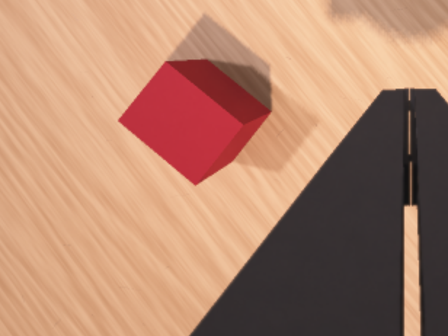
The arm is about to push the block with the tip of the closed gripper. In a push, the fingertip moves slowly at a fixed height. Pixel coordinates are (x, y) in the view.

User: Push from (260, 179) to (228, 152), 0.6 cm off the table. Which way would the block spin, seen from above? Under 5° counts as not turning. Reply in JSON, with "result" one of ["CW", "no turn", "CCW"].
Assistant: {"result": "CW"}
